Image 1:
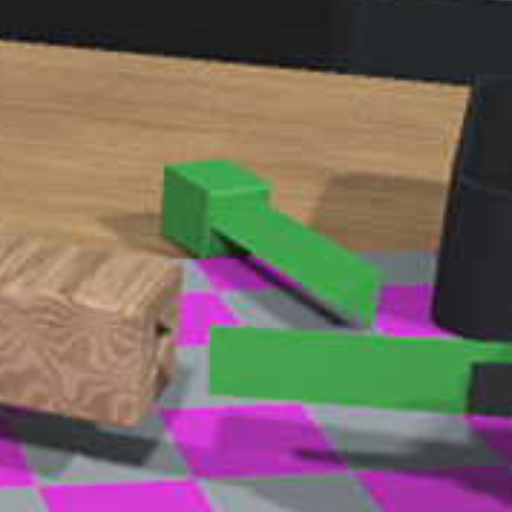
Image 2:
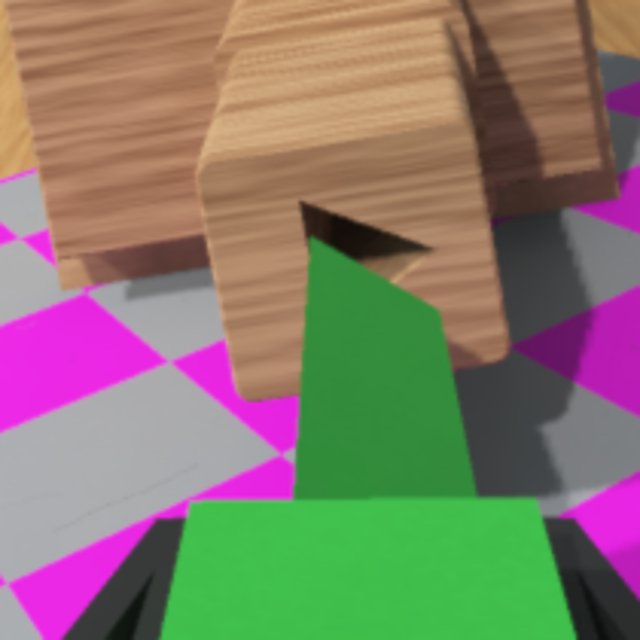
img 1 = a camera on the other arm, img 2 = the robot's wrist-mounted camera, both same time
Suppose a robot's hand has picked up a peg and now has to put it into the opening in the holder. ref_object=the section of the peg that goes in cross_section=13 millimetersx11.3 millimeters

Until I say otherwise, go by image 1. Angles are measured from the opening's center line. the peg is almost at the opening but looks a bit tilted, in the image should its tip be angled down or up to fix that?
its tip should be angled up.
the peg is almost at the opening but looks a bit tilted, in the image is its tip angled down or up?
its tip is angled down.
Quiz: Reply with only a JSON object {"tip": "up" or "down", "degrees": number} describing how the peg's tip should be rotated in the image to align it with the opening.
{"tip": "up", "degrees": 6}
